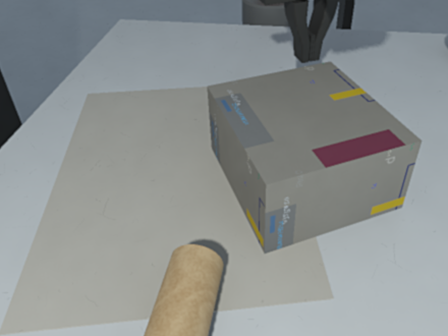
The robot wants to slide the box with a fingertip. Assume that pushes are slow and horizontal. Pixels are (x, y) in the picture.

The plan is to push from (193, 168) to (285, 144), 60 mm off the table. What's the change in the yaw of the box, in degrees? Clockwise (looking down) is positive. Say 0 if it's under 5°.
-10
